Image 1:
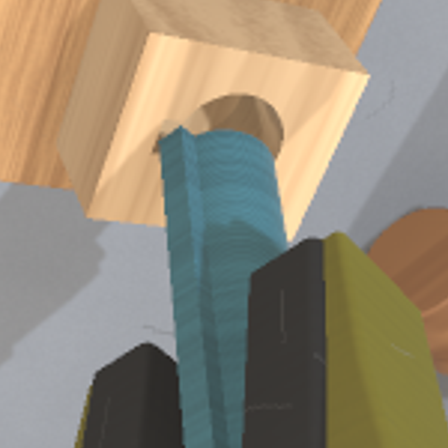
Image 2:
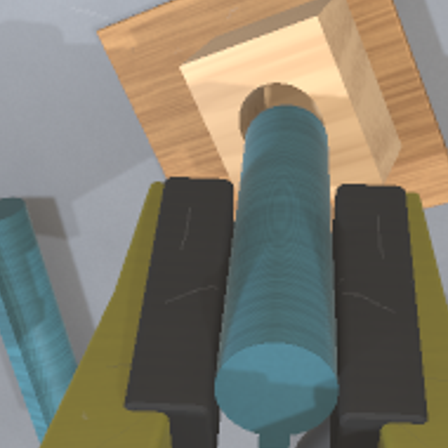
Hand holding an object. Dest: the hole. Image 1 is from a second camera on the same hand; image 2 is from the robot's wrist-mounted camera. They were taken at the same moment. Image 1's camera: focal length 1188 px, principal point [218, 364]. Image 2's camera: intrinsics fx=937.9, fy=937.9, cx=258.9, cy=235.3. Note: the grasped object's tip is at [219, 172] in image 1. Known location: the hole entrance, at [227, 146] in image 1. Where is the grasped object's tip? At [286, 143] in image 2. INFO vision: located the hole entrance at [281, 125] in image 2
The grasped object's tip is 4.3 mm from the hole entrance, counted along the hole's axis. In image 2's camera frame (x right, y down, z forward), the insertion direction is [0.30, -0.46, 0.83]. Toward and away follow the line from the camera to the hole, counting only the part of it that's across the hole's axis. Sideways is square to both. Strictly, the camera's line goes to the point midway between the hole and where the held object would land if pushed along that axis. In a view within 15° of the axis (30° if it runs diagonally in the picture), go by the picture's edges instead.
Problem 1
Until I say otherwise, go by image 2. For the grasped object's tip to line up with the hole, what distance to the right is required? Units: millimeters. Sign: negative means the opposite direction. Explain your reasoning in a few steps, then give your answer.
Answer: Leading end at [286, 143], hole at [281, 125]
Gap along the axis ≈ 4.3 mm
Pushed straight in, it lands at [293, 134]
Its miss has a component of 12.3 px to the right
Scale that way ≈ 5.35 px/mm
Offset = 12.3 / 5.35 = 2.3 mm
Final answer: -2.3
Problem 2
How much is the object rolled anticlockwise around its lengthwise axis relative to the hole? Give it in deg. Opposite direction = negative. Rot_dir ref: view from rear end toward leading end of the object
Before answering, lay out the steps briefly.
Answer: Across its leading end, its midline runs from [245, 141] to [327, 144]
Matched to the hole, that would run from [249, 157] to [324, 128]
So it's rolled about 26° clockwise
Final answer: -26
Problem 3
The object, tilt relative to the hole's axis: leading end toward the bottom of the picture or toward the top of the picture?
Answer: Up
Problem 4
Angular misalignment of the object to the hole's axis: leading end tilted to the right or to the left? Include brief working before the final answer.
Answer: Leading end at [286, 143]
50 mm back along its center line: [279, 314]
If it were straight, that would be at [181, 285]
The difference has a component of 94.3 px to the right
At about 7.24 px/mm, that's 94.3 / 7.24 = 13.0 mm
Its rear end leans asin(13.0 / 50) = 15° that way, so its leading end points to the left
Final answer: Left
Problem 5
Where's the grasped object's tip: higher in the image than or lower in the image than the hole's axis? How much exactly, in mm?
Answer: Lower, 1.4 mm
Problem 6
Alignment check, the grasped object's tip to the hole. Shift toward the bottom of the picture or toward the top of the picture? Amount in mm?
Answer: Up, 1.4 mm
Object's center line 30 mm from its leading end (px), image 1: [242, 350]
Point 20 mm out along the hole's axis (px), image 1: [279, 235]
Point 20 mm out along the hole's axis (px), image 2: [246, 170]
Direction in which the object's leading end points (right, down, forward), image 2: [0.04, -0.54, 0.84]
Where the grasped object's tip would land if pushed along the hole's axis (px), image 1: [209, 154]
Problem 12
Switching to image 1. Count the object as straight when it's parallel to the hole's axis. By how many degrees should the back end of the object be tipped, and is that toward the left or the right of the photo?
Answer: 15°, toward the right.
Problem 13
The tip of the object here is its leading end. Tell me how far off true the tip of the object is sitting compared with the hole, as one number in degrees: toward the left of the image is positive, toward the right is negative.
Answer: -15°
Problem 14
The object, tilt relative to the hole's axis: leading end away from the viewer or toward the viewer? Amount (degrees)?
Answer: Toward, 2°
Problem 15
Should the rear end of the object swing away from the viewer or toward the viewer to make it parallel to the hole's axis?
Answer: Toward
